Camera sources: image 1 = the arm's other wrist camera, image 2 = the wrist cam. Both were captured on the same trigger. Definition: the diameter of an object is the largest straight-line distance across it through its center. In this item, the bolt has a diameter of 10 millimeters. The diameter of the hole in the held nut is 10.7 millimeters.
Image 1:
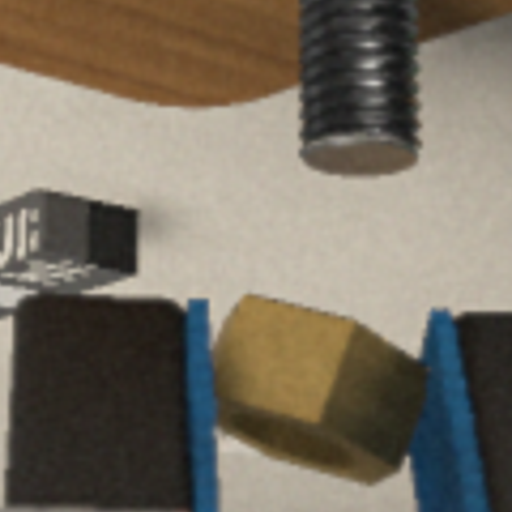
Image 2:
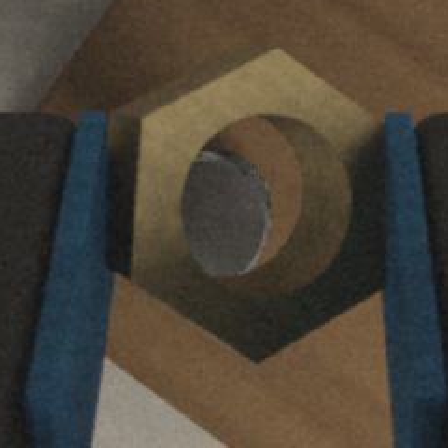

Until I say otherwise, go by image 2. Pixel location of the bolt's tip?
(202, 223)

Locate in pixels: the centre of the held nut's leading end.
(224, 192)

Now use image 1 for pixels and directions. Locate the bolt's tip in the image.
(360, 160)

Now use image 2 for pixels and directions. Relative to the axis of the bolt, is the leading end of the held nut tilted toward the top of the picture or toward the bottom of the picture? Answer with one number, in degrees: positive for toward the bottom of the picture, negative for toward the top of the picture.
-1

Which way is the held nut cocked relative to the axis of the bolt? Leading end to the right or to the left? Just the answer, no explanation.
Left

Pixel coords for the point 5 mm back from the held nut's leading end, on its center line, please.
(248, 199)

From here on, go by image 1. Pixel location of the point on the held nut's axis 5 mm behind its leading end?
(307, 400)

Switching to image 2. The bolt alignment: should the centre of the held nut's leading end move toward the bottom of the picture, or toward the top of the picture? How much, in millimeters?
3 mm down

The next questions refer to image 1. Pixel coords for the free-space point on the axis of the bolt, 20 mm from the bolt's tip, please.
(360, 410)

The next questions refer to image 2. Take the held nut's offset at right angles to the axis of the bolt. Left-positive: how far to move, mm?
2 mm

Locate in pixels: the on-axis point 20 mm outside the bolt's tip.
(186, 250)

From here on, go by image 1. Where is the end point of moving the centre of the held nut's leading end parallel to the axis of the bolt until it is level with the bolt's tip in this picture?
(328, 170)

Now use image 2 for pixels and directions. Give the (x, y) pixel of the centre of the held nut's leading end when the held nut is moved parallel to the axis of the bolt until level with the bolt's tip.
(231, 179)

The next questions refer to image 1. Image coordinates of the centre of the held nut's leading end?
(328, 342)
